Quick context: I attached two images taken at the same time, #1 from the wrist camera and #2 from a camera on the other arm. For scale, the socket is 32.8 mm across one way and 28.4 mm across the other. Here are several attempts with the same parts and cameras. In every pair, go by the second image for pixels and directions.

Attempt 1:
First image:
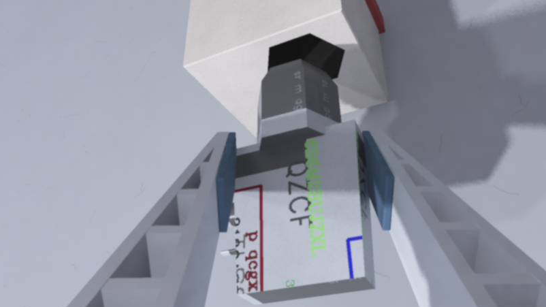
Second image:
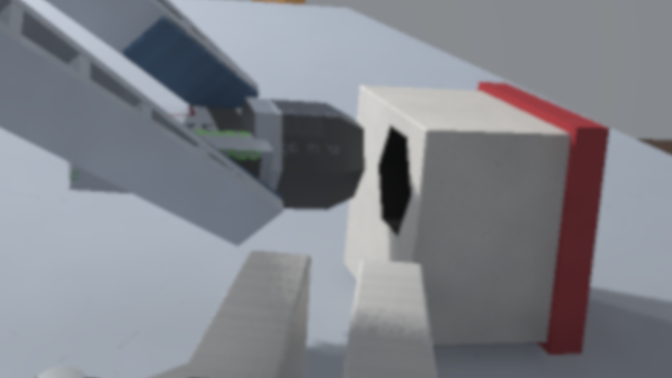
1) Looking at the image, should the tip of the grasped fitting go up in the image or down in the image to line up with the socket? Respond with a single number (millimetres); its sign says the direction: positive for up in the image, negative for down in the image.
-6
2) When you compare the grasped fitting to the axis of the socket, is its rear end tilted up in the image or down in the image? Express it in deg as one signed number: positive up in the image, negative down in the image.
1
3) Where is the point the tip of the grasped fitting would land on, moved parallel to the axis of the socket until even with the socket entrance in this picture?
(394, 157)
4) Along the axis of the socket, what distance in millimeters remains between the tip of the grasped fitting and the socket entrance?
12 mm

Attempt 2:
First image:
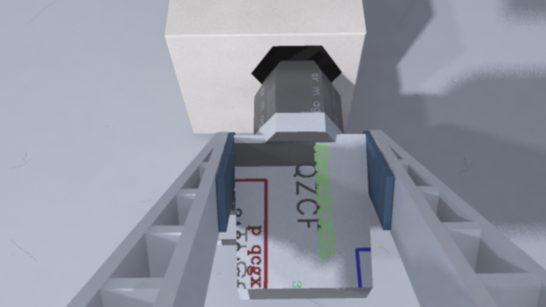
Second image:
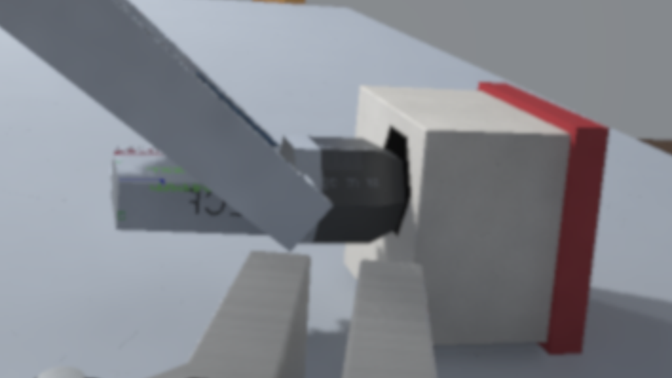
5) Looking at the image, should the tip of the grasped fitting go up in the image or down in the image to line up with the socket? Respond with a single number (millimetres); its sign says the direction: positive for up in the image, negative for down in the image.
3
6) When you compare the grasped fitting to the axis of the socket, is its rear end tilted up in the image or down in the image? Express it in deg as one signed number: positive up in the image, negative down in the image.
0
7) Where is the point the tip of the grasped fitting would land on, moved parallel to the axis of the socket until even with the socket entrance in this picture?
(393, 190)
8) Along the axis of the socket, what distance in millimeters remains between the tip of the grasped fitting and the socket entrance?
0 mm

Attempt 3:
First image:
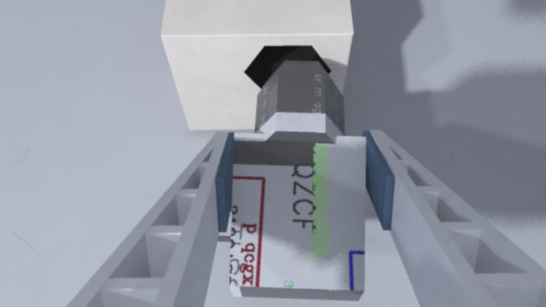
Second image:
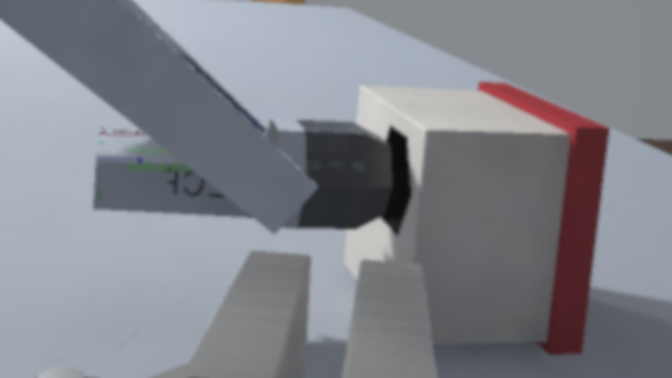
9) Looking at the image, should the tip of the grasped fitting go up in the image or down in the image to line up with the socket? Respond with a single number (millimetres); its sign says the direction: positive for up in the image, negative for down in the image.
-1
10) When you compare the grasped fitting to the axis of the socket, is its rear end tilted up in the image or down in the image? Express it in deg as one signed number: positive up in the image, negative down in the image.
1
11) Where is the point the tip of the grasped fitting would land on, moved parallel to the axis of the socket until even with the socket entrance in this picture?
(399, 175)
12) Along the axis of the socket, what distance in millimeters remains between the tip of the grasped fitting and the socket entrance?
5 mm

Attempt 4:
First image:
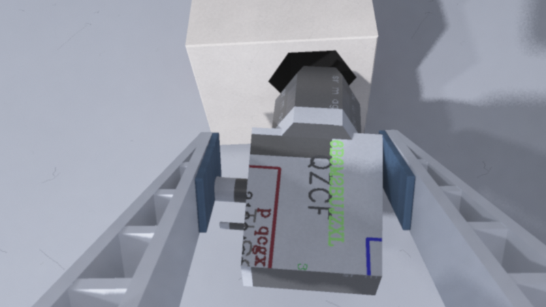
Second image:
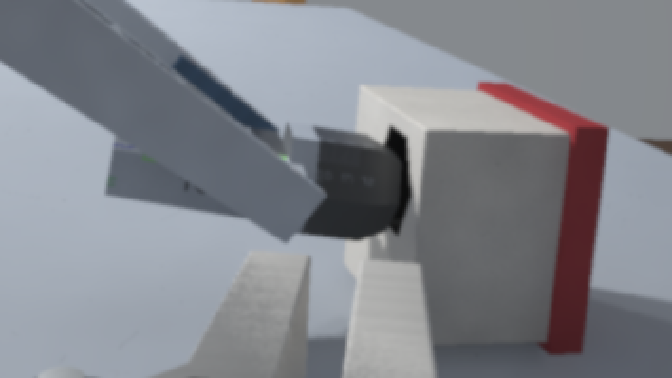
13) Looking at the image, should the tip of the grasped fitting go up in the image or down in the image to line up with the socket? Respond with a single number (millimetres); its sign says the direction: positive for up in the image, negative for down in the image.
3
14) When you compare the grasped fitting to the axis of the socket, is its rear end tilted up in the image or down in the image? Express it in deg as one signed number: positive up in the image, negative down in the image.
7
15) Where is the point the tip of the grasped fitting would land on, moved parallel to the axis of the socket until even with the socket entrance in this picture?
(395, 191)
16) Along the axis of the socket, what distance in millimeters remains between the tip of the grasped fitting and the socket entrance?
2 mm

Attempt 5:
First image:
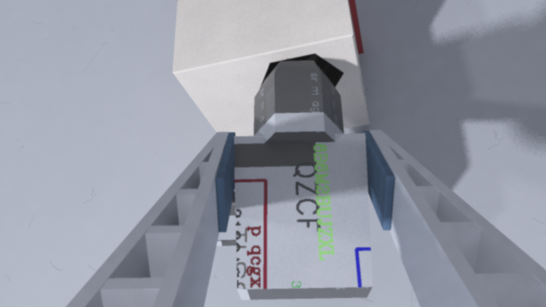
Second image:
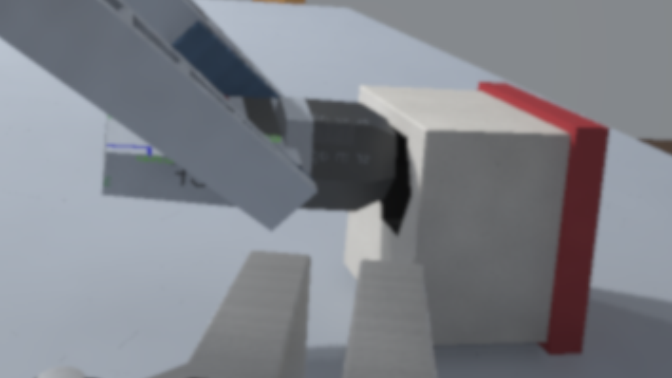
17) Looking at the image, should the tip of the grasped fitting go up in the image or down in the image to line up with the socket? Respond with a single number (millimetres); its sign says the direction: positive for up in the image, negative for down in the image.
-6
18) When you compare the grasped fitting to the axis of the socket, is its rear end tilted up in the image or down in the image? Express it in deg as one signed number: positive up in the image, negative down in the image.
2
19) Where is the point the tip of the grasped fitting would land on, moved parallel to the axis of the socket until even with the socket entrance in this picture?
(395, 158)
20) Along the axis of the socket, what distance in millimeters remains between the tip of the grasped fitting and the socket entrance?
3 mm

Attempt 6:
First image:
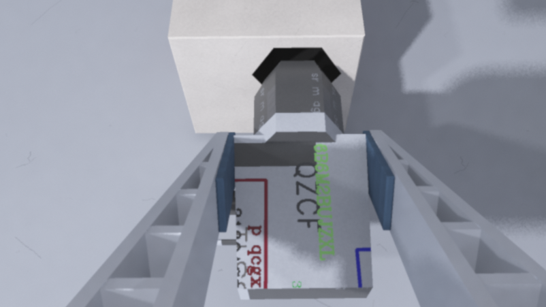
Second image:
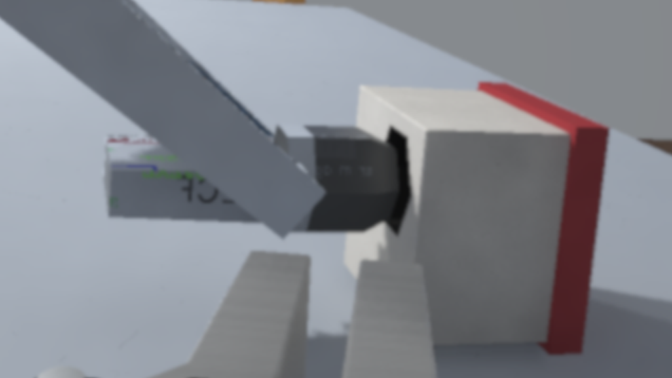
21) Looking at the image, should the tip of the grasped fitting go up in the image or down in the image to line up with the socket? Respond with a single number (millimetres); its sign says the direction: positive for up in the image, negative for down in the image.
0
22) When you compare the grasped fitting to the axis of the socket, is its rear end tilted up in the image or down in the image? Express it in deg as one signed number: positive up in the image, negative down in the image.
0
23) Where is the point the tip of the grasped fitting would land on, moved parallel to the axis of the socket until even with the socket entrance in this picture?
(393, 179)
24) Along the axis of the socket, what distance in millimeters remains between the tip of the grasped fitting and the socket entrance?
2 mm
